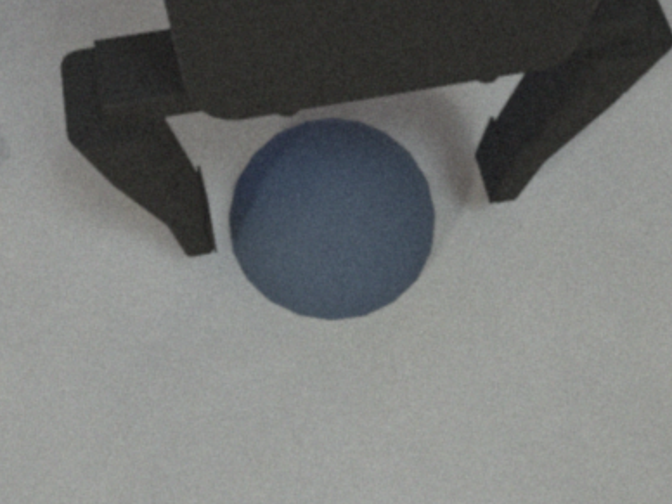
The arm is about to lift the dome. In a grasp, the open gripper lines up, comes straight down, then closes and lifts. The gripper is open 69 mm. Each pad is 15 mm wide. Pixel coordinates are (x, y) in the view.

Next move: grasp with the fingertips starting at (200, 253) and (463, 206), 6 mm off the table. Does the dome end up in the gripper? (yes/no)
yes
